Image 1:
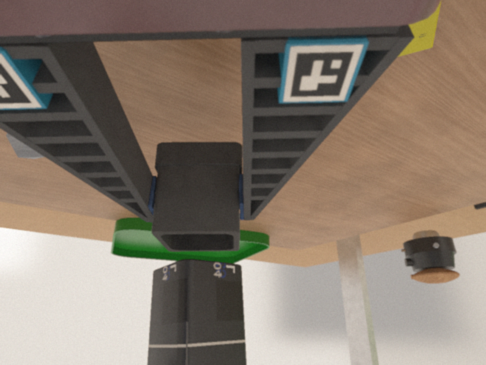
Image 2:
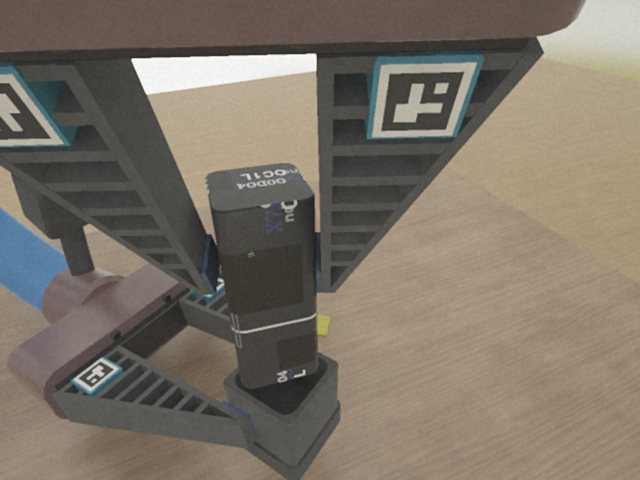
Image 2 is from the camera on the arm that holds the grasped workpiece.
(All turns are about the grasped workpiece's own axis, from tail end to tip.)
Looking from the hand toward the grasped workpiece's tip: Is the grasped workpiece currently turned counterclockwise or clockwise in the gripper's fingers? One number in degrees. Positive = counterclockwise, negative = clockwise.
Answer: +17

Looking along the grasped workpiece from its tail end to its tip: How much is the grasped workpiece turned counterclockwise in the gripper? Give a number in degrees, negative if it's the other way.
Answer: +17

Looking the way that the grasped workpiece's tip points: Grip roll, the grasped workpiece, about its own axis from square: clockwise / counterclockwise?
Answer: counterclockwise
